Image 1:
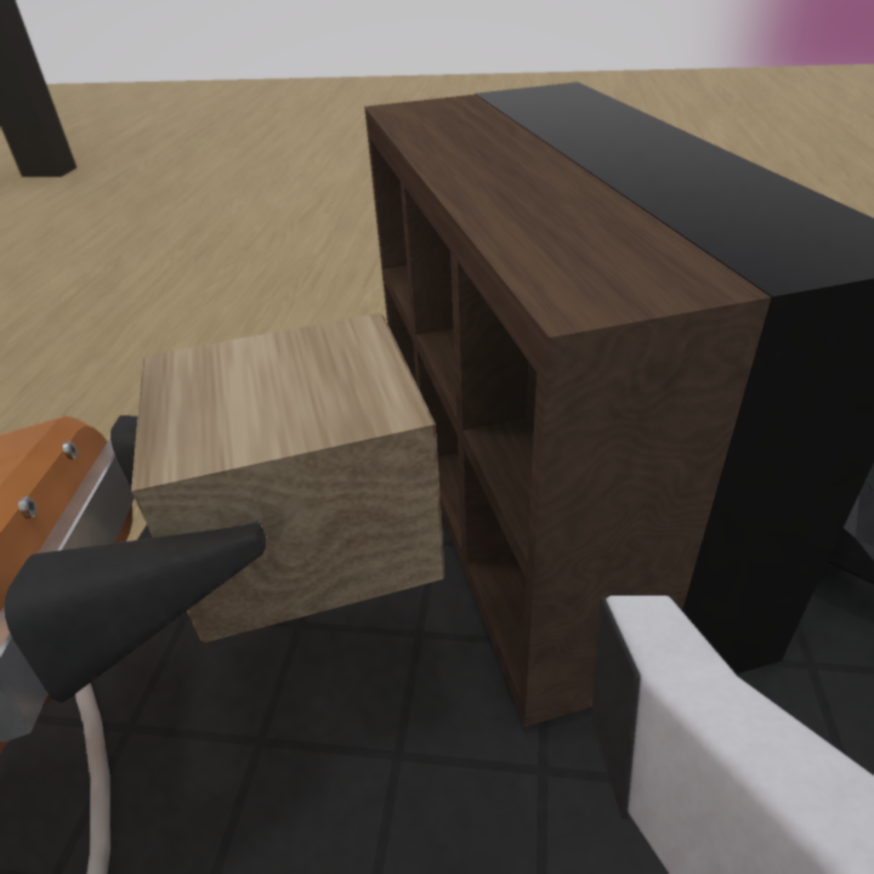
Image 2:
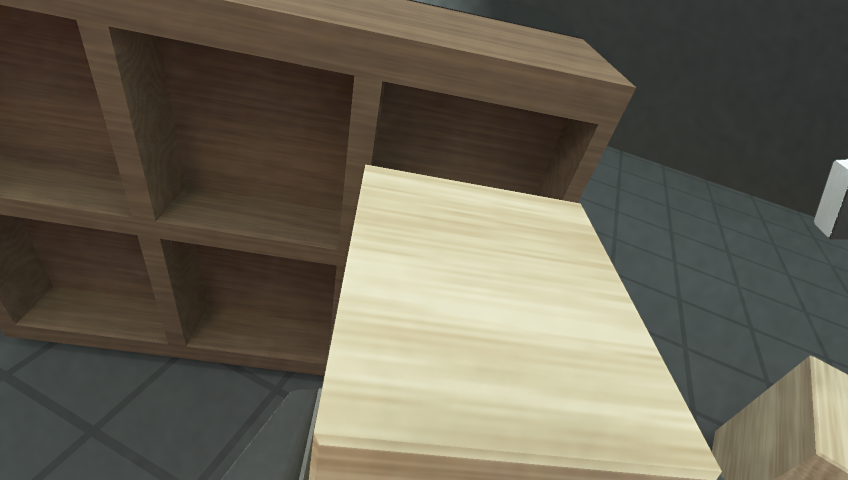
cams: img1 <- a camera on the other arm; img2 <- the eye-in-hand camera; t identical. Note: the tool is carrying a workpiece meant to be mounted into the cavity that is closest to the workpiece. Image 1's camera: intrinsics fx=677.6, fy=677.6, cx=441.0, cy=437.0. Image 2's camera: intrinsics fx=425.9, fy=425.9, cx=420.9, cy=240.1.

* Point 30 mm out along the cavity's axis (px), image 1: (385, 429)
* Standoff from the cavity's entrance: 21.9 mm
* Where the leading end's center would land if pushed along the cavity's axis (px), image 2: (446, 219)
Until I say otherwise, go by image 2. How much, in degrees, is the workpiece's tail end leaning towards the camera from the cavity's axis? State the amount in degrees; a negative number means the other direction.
-1
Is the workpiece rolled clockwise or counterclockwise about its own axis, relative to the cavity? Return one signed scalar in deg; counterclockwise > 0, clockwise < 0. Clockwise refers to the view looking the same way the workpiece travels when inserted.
-1
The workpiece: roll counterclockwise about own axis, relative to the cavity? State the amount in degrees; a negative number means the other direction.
-1
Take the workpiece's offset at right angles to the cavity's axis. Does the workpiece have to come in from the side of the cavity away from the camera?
Yes
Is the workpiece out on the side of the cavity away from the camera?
Yes
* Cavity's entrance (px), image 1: (491, 408)
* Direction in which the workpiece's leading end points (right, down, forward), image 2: [-0.01, -0.63, 0.78]
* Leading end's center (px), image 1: (413, 443)
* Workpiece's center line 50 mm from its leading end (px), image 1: (234, 483)
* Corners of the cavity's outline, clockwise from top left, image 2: (382, 81), (598, 124), (524, 279), (359, 253)
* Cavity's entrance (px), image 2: (465, 196)
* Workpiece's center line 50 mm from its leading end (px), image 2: (463, 435)
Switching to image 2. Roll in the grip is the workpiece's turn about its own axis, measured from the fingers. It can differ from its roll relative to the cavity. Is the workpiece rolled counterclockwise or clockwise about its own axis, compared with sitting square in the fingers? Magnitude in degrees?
Clockwise, 16°
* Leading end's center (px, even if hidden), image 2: (448, 263)
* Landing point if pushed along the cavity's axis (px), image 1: (487, 428)
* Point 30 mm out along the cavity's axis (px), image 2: (472, 259)
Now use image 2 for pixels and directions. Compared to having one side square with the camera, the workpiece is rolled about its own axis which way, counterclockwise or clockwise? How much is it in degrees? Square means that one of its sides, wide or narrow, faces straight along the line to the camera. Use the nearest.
Clockwise, 18°
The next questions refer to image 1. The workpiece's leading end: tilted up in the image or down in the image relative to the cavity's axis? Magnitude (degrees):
Up, 1°
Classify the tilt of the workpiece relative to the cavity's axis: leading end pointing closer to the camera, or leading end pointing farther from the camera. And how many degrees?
Farther, 1°
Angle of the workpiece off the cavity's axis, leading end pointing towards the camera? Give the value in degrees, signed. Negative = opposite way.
-1
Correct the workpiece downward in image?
No
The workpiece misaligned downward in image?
Yes
